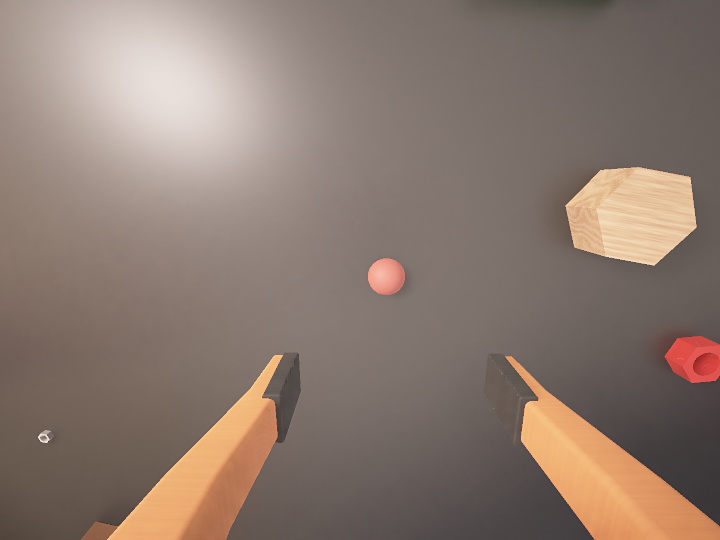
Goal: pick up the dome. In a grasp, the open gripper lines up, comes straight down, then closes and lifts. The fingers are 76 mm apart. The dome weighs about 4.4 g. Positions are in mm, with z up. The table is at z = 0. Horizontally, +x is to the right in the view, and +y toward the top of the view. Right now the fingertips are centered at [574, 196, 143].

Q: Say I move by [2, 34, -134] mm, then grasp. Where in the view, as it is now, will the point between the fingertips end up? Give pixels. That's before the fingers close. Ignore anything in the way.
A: [384, 240]

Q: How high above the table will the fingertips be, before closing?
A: 9 mm

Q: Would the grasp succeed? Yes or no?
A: No
